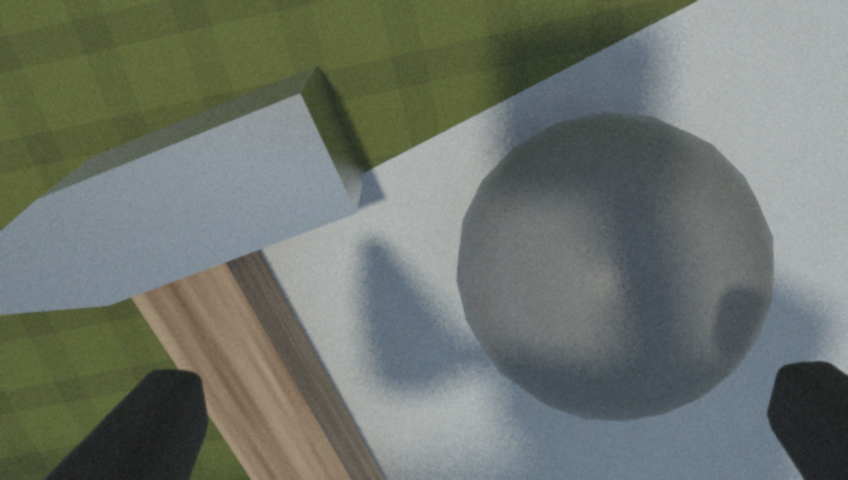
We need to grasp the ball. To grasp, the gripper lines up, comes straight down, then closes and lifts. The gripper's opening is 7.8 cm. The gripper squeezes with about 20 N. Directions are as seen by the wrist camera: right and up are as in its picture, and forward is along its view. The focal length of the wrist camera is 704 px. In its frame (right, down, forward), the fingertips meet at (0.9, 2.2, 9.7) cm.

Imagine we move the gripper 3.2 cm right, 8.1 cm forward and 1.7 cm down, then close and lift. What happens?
It slips out as the fingers close.

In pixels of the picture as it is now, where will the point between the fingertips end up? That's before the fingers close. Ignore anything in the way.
(587, 393)

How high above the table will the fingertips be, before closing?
4.2 cm

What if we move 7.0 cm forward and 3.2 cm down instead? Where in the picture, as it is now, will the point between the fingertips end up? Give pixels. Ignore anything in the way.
(462, 465)

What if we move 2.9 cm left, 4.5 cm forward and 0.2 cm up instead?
(323, 336)

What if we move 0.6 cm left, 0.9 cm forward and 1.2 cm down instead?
(441, 464)

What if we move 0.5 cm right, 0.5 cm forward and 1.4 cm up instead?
(522, 292)

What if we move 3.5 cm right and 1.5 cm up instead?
(741, 284)

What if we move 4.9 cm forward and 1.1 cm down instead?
(467, 396)

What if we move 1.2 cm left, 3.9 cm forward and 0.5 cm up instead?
(406, 327)
